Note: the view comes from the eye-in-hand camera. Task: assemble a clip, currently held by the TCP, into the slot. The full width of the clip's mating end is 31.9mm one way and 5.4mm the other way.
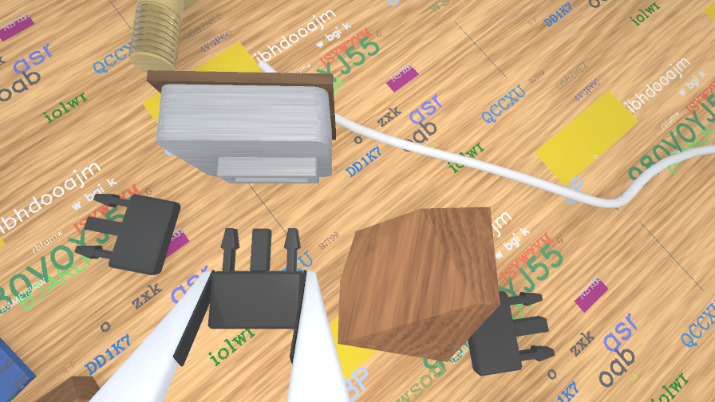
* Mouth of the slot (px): (270, 179)
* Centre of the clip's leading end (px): (262, 228)
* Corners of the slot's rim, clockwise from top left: (229, 177), (307, 178), (309, 181), (234, 181)
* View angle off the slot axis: 76°
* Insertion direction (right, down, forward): [-0.01, -0.98, 0.18]
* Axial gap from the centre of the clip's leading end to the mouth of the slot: 22 mm
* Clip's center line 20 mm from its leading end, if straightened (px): (260, 278)
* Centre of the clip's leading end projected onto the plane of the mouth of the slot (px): (264, 178)
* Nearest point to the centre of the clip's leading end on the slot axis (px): (268, 229)

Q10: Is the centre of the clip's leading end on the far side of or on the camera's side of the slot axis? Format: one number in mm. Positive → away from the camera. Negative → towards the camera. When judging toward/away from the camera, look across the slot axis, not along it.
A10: -2

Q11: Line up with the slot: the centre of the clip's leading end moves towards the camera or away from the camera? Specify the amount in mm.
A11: Away, 2 mm
